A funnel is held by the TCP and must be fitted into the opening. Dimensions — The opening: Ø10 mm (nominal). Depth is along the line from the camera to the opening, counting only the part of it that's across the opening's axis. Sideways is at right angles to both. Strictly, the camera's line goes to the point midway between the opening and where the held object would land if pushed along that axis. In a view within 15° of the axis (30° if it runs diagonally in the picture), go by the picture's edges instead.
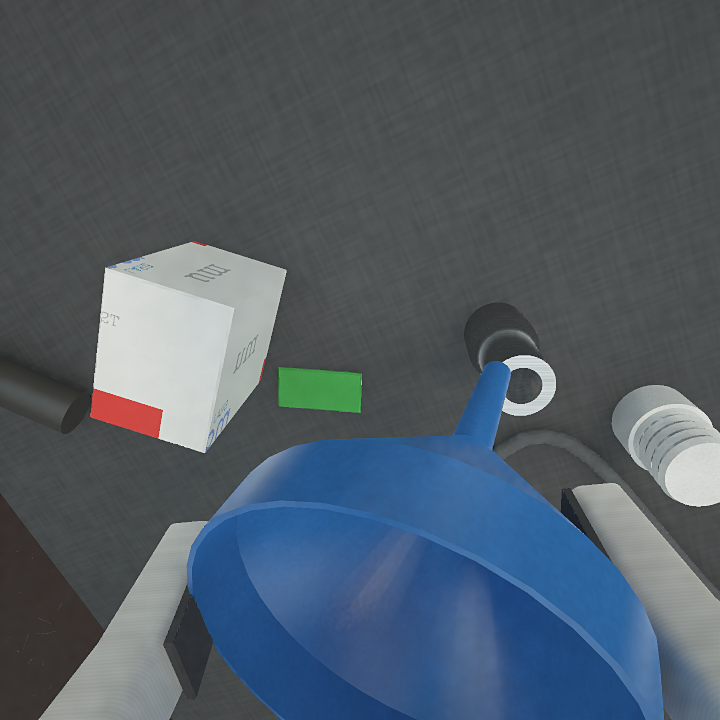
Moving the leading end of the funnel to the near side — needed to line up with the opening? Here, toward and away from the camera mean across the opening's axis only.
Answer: No

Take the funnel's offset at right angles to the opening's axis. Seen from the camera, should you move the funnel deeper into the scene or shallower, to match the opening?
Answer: Deeper

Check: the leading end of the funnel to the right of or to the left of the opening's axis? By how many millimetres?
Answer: Left, 4.1 mm

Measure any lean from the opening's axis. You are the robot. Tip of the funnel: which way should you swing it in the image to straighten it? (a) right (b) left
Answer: b

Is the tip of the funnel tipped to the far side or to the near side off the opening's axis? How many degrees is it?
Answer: Near side, 1 degree

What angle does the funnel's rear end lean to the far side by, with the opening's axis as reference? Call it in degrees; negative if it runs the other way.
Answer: 1

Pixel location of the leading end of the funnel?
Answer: (496, 372)

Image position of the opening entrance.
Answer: (522, 386)

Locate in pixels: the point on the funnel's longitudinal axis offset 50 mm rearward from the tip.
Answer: (440, 532)

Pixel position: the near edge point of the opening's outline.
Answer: (514, 369)

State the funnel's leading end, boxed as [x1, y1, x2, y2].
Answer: [483, 361, 510, 384]

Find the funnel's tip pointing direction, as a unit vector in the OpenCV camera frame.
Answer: [0.39, -0.48, 0.79]

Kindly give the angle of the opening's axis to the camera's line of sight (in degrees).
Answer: 26 degrees

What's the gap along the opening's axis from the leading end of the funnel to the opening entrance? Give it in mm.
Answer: 8.8 mm

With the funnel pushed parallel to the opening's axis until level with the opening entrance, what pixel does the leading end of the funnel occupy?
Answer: (491, 360)
